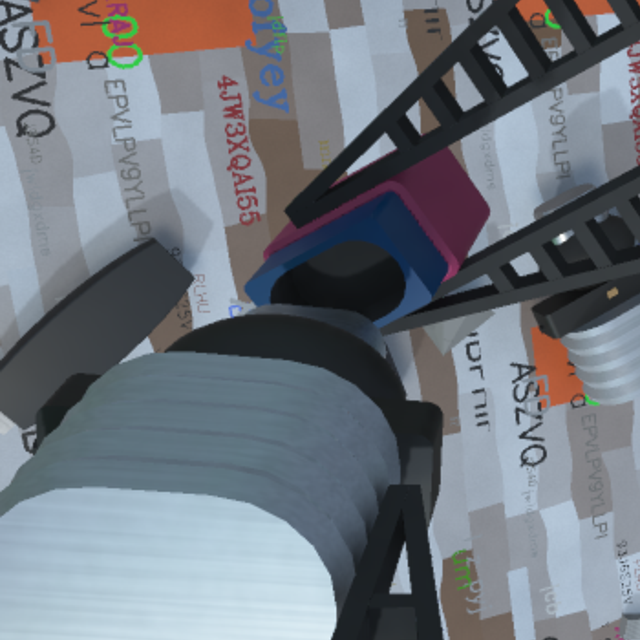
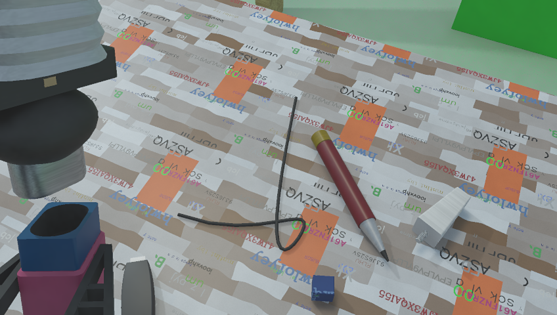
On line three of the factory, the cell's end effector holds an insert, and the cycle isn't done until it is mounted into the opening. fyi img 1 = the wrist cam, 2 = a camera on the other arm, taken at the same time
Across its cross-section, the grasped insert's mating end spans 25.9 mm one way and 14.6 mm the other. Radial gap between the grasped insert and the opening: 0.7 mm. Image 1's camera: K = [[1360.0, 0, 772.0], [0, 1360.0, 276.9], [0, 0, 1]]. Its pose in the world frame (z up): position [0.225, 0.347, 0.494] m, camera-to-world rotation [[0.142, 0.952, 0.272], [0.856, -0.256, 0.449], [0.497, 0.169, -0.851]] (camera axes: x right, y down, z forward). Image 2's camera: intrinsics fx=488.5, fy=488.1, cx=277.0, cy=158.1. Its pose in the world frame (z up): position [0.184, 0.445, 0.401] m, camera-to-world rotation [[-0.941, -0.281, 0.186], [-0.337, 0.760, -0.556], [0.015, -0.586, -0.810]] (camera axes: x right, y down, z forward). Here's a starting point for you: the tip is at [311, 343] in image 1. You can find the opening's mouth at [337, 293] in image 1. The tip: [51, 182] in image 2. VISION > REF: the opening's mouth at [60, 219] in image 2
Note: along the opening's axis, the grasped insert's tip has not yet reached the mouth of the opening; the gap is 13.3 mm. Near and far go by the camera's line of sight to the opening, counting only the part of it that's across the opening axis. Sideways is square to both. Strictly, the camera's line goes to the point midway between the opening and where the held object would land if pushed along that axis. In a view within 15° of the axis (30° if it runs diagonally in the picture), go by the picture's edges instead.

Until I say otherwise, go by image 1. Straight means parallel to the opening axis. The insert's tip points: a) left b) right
a
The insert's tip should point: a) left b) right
b
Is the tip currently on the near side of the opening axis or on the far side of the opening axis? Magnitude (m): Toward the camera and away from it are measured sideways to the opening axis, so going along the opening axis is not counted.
0.003 m to the far side
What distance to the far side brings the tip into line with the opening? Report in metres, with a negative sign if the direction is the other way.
-0.003
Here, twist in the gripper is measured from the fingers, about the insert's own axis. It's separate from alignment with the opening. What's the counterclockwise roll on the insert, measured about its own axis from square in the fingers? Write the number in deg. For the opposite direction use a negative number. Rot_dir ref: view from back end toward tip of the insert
-6.1
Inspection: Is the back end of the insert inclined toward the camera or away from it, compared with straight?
The back end is inclined 7.8° toward the camera.
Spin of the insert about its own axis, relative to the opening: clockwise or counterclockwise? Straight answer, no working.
Clockwise
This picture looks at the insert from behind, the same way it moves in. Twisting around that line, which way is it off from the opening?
Clockwise.
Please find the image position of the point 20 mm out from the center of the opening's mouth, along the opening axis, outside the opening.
[298, 347]
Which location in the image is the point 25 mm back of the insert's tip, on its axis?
[274, 409]
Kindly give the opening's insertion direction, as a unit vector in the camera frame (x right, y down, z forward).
[0.05, -0.45, 0.89]
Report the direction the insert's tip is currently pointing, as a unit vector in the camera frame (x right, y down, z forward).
[-0.07, -0.38, 0.92]
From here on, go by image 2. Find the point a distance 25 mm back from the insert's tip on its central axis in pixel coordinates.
[40, 117]
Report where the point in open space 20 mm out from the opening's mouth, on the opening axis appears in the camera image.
[54, 166]
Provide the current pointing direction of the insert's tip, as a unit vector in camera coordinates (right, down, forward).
[-0.05, 0.89, 0.45]
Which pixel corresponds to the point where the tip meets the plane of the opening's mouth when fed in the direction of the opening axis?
[55, 216]
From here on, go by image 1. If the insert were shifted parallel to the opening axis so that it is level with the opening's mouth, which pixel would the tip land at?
[337, 307]
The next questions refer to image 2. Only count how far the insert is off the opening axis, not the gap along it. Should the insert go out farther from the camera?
No
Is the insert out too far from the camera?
Yes
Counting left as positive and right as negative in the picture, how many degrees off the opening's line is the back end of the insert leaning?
2.5°
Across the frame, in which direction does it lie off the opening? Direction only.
left
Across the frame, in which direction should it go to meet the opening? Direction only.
right
